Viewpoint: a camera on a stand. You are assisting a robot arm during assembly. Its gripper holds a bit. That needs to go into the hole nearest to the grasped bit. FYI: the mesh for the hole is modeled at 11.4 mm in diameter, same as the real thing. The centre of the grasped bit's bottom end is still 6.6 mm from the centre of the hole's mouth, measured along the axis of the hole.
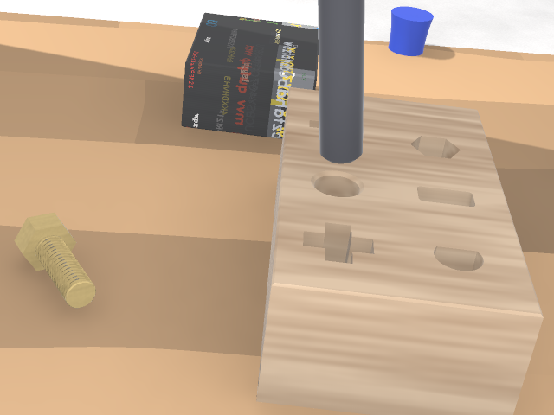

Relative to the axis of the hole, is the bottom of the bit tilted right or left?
Right
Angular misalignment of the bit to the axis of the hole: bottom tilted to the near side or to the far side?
Far side
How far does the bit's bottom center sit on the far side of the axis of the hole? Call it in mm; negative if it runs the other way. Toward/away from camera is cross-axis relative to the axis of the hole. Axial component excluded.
3
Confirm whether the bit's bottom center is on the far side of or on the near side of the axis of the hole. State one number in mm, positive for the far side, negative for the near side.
3
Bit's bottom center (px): (341, 155)
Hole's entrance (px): (337, 183)
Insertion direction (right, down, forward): [-0.11, 0.86, 0.51]
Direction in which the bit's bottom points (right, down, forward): [0.04, 0.84, 0.54]
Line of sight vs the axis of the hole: 61.3 deg
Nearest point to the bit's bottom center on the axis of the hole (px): (341, 160)
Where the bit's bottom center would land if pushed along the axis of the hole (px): (337, 178)
